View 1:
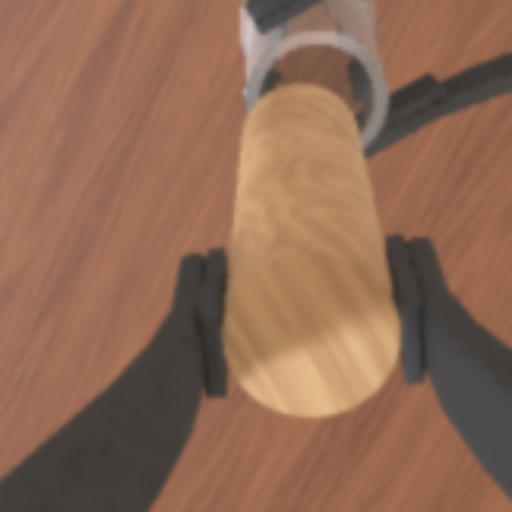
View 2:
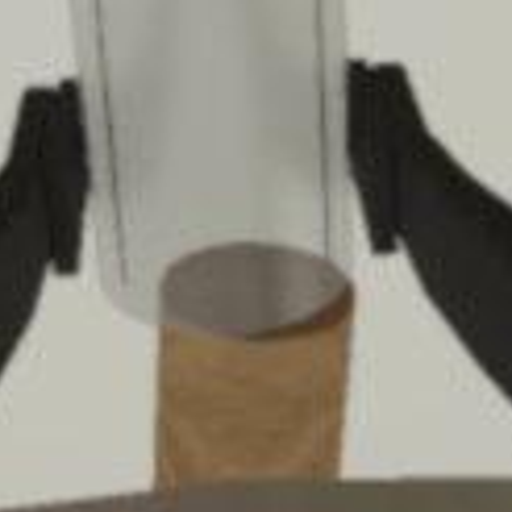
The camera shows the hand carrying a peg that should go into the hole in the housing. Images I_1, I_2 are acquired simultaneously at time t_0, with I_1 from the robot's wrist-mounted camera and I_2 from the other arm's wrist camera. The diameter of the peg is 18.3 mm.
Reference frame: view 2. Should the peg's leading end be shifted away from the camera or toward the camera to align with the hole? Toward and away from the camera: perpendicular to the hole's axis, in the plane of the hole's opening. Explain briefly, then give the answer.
View 2: tip at x=258, y=289, hole at x=225, y=263
View 1: tip at x=300, y=141, hole at x=317, y=99
Let g be the gap along the axis, d the offset away from view 2's camera, and s the offset to the right in view 2
s ≈ 2.8 mm
In view 2 it looks 2.6 mm out along the axis: 0.85 g - 0.53 d + 0.01 s = 2.6
In view 1 it looks -3.3 mm across the axis (right is positive): -0.92 d + 0.39 s = -3.3
Solving: g = 6.0 mm, d = 4.8 mm
=> Toward
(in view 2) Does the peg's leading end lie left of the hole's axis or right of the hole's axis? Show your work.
Tip at x=258, y=289, hole at x=225, y=263
Gap along the axis ≈ 6.0 mm
Pushed straight in, it lands at x=254, y=234
Its miss has a component of 31.1 px right
Scale that way ≈ 11.13 px/mm
Offset = 31.1 / 11.13 = 2.8 mm
=> Right
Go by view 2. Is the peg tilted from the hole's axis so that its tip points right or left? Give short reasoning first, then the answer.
Tip at x=258, y=289
10 mm back along its center line: x=252, y=379
If it were straight, that would be at x=263, y=376
The difference has a component of 10.7 px left
At about 10.51 px/mm, that's 10.7 / 10.51 = 1.0 mm
Its rear end leans asin(1.0 / 10) = 6° that way, so its tip points right
=> Right
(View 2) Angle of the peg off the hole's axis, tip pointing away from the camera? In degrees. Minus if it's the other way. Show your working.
Tip at x=258, y=289
10 mm back along its center line: x=252, y=379
If it were straight, that would be at x=263, y=376
The difference has a component of 2.6 px toward the camera
At about 6.06 px/mm, that's 2.6 / 6.06 = 0.4 mm
Its rear end leans asin(0.4 / 10) = 2° that way, so its tip points away from the camera
=> +2
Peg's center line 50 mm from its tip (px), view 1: x=306, y=244
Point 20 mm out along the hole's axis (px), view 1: x=322, y=144
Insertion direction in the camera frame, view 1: [-0.01, -0.39, 0.92]
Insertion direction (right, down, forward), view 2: [-0.07, -0.92, -0.39]
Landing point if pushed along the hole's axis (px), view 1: x=299, y=127
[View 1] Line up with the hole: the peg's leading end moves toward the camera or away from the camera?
Toward
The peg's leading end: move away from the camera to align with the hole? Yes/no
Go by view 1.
No
